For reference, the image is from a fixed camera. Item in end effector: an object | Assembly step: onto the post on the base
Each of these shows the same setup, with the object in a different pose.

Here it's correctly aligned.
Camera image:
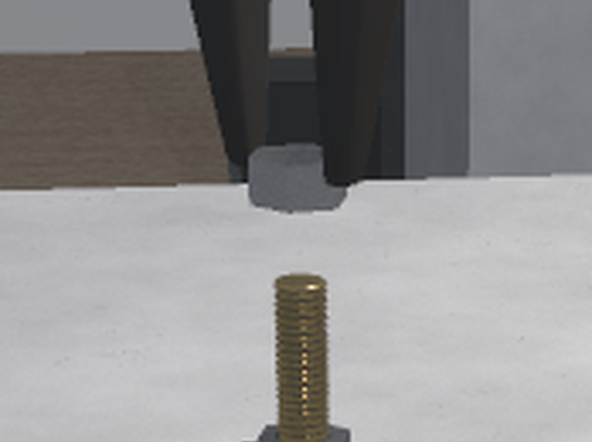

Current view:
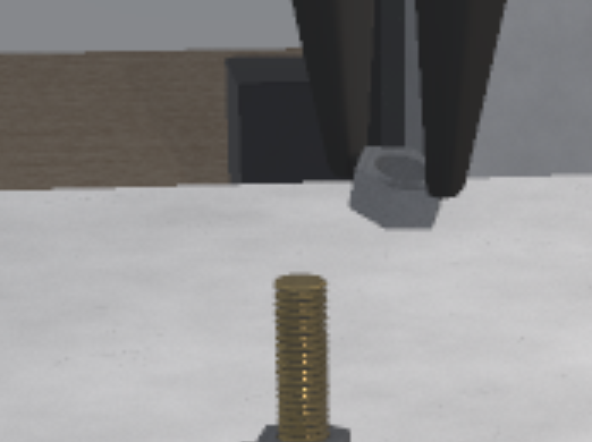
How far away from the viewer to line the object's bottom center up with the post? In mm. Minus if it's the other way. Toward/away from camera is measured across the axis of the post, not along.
-13
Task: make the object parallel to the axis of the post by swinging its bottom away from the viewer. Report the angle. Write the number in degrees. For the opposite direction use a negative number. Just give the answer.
-14

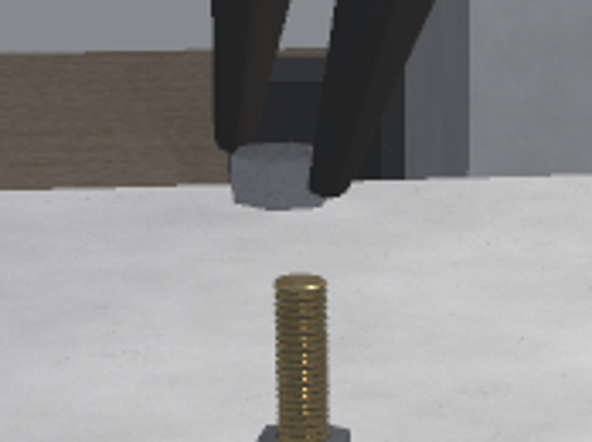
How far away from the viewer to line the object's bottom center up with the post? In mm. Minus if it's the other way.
+1
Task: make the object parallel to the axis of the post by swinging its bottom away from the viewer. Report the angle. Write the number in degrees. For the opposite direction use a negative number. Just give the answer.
0

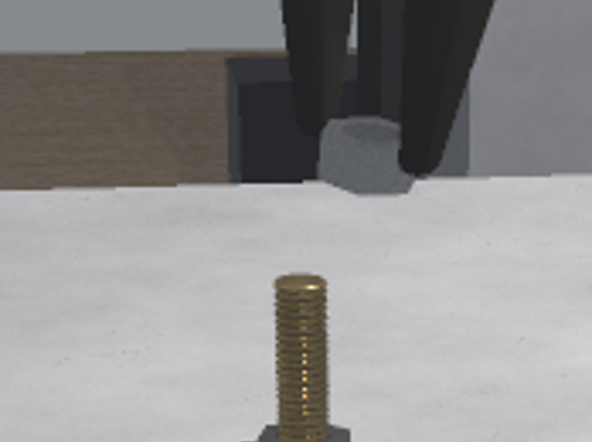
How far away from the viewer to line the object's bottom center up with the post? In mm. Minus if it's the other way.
+9
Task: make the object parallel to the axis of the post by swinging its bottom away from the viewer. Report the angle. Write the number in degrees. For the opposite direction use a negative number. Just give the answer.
-6
